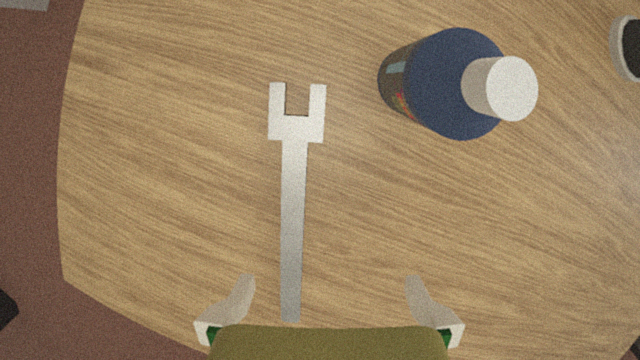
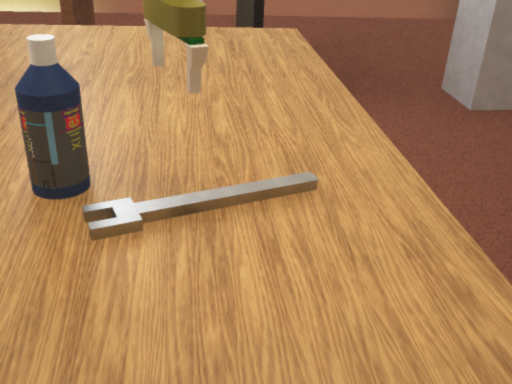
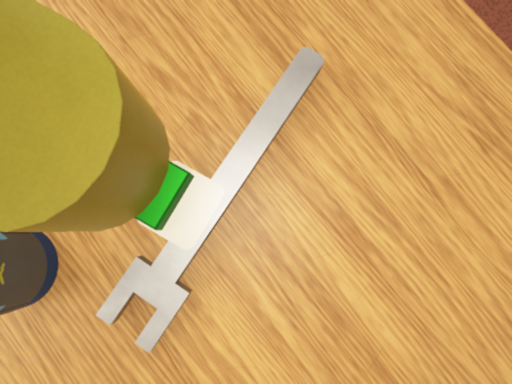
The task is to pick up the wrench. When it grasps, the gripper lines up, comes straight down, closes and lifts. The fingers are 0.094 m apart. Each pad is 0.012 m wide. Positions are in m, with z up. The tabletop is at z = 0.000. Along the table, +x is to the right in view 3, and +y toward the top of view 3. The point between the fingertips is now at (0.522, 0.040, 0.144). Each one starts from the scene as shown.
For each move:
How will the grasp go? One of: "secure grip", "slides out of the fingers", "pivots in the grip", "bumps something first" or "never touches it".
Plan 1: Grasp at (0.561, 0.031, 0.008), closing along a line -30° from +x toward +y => secure grip
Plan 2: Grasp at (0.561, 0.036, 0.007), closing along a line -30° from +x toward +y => secure grip
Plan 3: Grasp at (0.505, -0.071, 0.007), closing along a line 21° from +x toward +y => pivots in the grip
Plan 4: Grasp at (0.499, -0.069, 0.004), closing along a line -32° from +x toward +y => pivots in the grip
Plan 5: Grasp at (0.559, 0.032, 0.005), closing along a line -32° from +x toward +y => secure grip
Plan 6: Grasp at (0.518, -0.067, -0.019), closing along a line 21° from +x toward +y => bumps something first
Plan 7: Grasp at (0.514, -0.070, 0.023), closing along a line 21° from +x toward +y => never touches it
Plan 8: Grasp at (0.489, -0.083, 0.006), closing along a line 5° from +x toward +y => slides out of the fingers
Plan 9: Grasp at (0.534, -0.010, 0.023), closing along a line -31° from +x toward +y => never touches it
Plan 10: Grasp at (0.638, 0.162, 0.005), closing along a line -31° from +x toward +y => pivots in the grip
